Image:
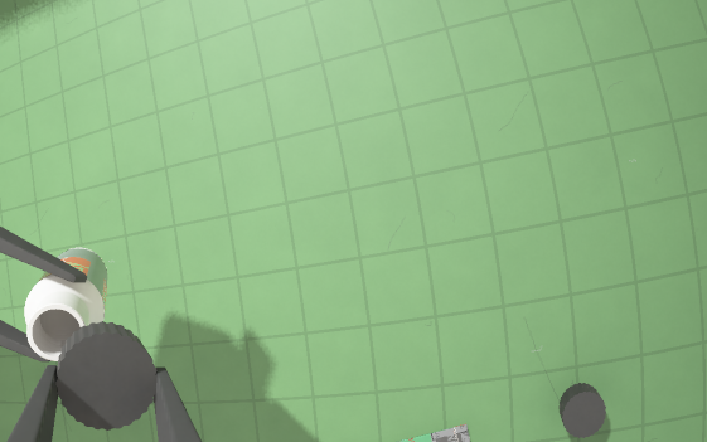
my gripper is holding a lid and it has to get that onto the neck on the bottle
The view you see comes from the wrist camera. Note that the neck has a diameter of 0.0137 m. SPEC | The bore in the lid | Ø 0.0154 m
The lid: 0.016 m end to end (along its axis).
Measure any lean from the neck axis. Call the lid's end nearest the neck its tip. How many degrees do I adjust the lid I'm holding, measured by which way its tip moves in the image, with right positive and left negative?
2.8°
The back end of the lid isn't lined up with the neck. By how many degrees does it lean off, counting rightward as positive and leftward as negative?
+2.8°
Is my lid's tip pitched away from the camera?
Yes.
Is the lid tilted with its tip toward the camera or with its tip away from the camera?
It's tilted 6.0° with its tip away from the camera.
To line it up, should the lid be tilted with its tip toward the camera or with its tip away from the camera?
Tilt it 6.0° with its tip toward the camera.
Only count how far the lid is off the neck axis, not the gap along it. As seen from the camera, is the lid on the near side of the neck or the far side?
far
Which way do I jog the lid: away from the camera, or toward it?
toward
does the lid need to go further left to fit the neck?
yes
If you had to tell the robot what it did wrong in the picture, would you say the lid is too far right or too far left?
I'd say it's too far right.
